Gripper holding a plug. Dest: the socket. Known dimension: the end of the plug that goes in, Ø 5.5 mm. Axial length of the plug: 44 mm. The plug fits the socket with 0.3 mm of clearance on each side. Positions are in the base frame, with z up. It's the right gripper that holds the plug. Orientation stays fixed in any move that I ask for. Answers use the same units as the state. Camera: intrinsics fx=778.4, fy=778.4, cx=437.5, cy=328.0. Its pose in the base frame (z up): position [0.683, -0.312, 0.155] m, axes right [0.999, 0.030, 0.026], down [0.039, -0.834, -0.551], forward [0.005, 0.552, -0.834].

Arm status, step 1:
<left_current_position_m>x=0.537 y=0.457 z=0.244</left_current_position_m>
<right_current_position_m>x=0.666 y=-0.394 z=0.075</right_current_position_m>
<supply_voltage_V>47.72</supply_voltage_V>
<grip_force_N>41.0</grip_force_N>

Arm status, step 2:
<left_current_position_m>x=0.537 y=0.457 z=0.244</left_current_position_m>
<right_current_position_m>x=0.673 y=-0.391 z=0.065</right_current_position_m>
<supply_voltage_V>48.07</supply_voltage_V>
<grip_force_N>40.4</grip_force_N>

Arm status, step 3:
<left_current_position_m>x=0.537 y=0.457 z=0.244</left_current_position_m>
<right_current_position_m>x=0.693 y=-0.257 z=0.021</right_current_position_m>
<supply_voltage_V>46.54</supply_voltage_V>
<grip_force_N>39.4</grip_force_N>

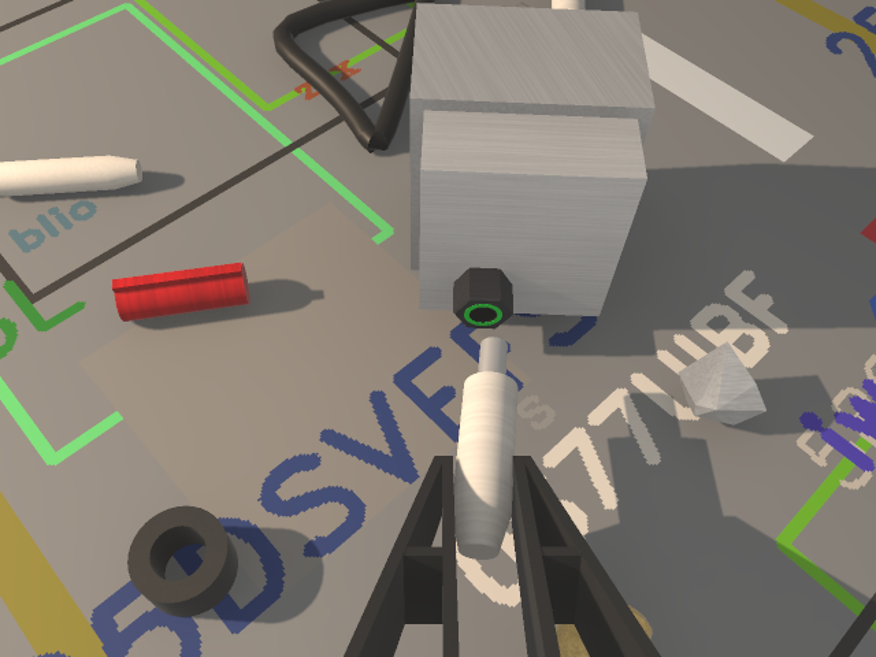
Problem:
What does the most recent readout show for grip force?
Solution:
39.4 N
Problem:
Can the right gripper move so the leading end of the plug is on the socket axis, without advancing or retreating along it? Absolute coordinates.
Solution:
x=0.691 y=-0.257 z=0.016
